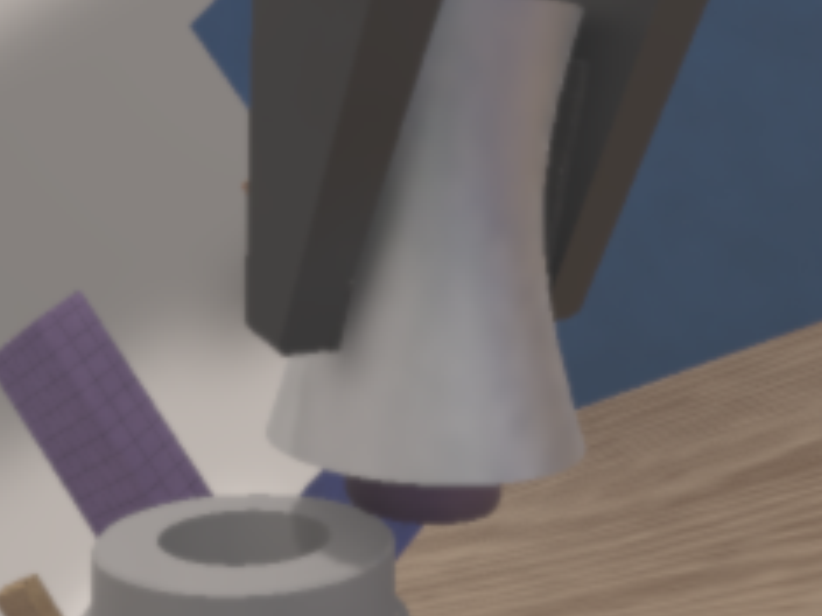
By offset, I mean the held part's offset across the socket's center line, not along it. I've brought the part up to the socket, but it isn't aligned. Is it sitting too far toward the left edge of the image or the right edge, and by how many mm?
The right edge, 19.2 mm
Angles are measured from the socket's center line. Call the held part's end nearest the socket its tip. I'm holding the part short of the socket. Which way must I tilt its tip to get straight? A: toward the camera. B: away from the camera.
A
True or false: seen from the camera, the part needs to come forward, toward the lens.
True
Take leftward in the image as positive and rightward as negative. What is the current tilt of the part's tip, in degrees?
2°
